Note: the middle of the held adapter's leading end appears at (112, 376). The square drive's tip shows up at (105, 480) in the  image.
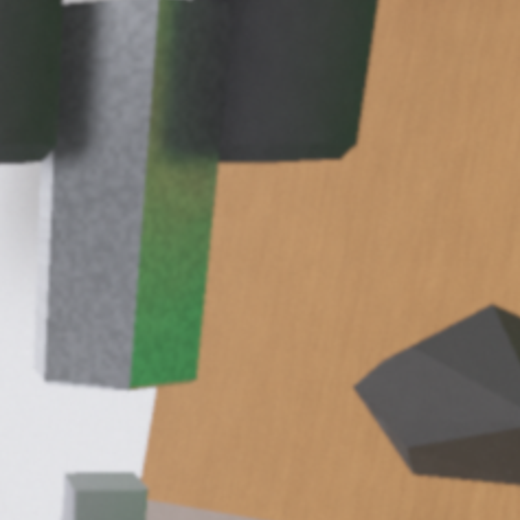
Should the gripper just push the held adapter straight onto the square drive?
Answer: Yes. It's lined up and straight, so slide it straight on.
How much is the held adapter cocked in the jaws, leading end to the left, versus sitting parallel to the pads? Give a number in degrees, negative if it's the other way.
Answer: 0
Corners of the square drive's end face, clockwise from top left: (63, 472), (134, 471), (149, 489), (74, 490)
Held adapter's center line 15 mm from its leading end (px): (125, 176)
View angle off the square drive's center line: 76°
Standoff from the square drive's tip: 9 mm
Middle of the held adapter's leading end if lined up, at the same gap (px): (112, 376)
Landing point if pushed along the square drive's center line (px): (105, 480)
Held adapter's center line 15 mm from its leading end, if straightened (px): (125, 176)
